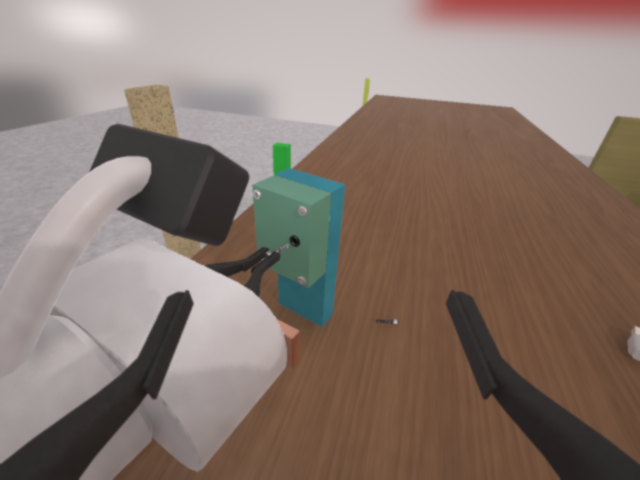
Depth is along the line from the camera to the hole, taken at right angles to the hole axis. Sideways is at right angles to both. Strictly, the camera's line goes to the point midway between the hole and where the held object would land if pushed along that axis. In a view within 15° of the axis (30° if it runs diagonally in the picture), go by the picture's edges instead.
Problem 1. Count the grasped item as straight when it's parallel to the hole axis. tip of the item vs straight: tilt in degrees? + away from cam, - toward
-6.0°
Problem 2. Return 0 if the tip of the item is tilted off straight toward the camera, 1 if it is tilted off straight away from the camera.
0
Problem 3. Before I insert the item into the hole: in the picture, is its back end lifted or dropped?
Lifted
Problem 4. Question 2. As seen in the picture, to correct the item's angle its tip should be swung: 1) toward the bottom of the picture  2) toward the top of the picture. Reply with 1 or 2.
2
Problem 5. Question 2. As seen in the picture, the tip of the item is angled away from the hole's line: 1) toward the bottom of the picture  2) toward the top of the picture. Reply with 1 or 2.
1
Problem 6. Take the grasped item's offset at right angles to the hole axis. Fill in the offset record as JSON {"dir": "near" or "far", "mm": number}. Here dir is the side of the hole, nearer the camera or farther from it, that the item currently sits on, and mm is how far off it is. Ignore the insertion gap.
{"dir": "far", "mm": 7.0}
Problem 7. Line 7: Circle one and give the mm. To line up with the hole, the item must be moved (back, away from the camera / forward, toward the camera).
Forward, toward the camera, 7.0 mm
